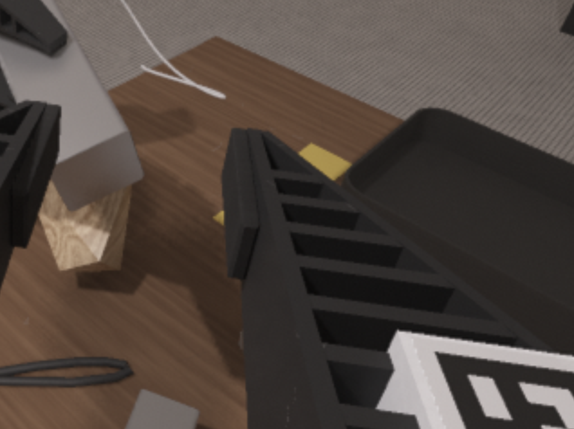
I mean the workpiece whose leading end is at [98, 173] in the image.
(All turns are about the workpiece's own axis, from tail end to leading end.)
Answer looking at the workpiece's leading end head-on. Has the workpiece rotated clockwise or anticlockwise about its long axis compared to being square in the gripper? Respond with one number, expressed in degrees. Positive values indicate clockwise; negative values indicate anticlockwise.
-15.9
